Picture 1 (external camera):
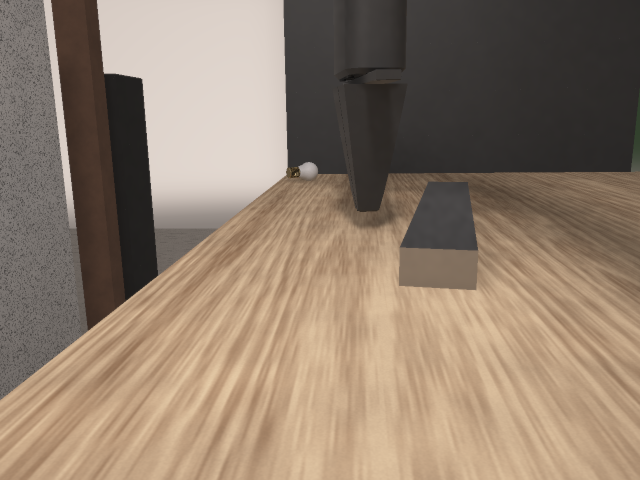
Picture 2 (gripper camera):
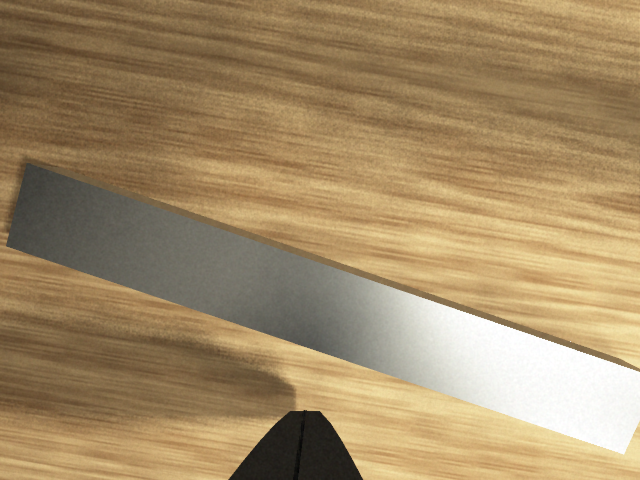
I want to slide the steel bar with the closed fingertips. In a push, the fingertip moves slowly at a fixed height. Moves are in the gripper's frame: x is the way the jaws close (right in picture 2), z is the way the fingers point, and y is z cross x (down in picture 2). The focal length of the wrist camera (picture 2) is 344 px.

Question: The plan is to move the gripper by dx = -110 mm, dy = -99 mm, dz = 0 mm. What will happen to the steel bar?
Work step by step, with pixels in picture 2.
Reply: The push goes from (305, 424) to (42, 205).
In picture 2, it goes mostly left.
The center of mass is at (333, 306).
The push's line passes below the center of mass.
Pushing left, below the center of mass, turns it clockwise.
Answer: It slides, and turns clockwise by about 10° (seen from above).
